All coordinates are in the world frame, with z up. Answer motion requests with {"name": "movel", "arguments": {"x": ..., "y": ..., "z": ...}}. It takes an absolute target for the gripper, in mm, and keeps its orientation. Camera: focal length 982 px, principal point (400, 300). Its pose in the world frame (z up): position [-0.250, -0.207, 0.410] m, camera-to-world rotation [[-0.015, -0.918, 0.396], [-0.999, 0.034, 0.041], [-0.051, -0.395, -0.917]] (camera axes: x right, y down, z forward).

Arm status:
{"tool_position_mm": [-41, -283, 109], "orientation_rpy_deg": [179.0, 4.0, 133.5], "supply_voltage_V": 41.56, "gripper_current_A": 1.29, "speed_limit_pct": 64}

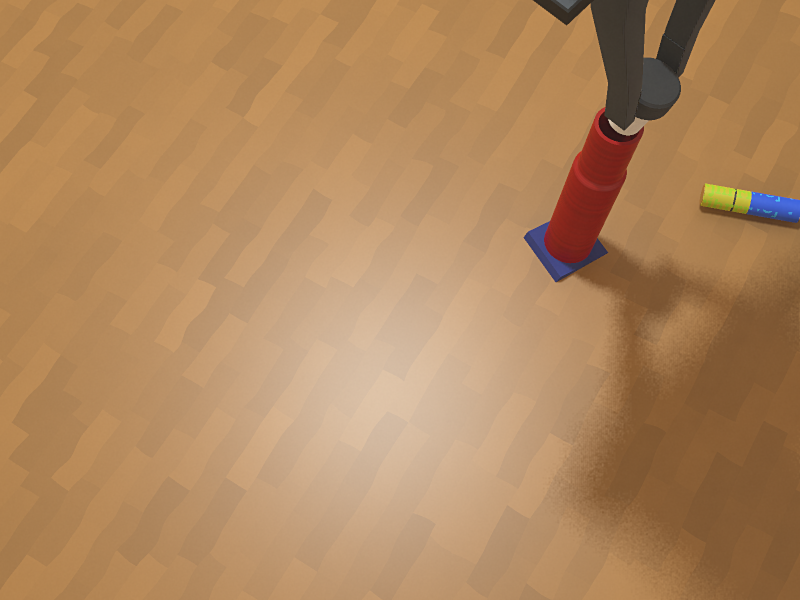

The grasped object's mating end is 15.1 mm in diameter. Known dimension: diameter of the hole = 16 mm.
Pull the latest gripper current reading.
1.29 A

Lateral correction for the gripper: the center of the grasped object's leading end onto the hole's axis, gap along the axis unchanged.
{"name": "movel", "arguments": {"x": -40, "y": -282, "z": 109}}
